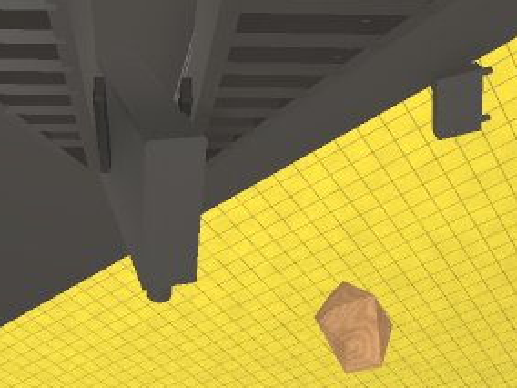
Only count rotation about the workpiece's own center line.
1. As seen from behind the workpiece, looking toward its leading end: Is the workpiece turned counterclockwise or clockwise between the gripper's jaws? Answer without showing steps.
counterclockwise

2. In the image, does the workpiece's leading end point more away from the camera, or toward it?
away
